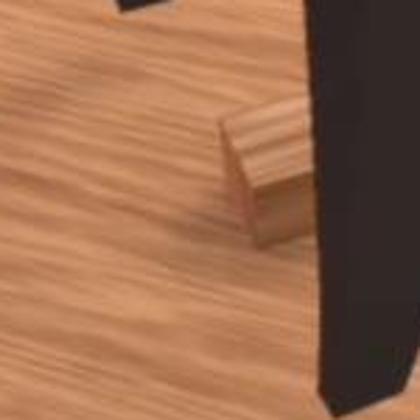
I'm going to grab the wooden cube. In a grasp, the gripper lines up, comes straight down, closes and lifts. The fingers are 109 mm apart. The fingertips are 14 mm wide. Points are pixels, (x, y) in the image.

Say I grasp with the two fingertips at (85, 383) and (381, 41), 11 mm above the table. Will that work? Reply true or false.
true
